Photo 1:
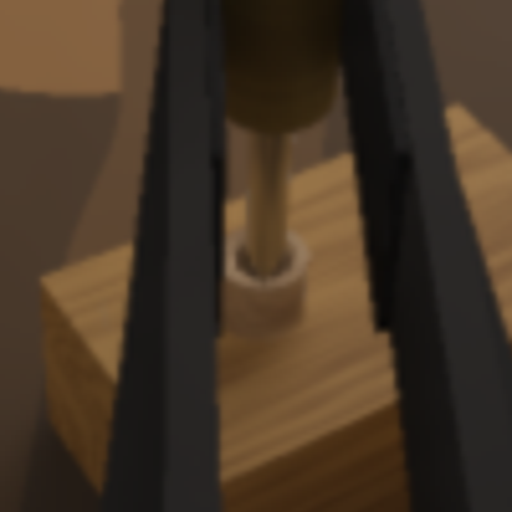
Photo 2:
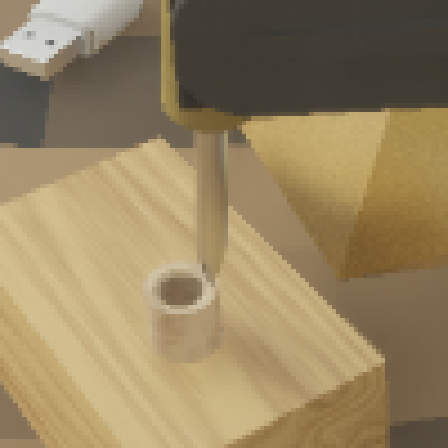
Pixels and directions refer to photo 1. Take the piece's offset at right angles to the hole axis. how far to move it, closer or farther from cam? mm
farther, 4.0 mm
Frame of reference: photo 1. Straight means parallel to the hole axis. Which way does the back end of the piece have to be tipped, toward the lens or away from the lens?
Away from the lens
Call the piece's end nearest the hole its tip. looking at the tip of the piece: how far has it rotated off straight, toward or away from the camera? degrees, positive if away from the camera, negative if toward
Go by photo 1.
+4°
